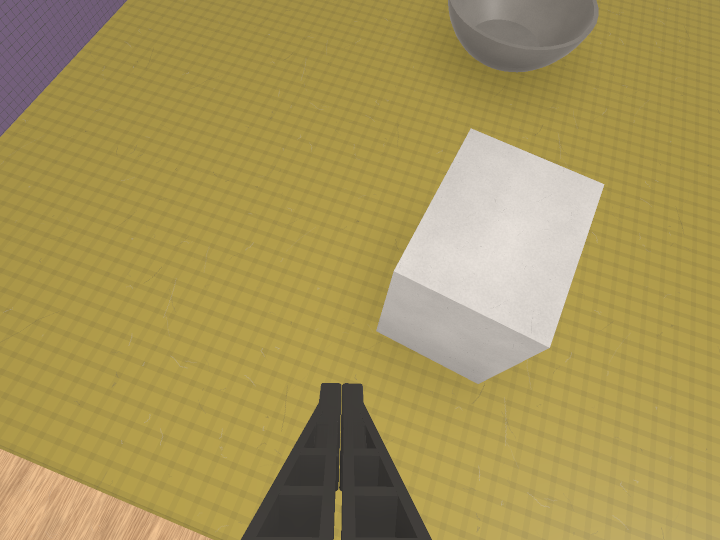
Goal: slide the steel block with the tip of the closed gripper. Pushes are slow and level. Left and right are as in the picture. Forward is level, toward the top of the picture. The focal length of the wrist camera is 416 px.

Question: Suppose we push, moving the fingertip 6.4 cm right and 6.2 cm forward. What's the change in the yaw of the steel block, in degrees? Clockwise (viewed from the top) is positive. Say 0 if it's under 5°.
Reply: 0

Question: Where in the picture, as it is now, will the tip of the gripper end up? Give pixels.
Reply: (478, 262)
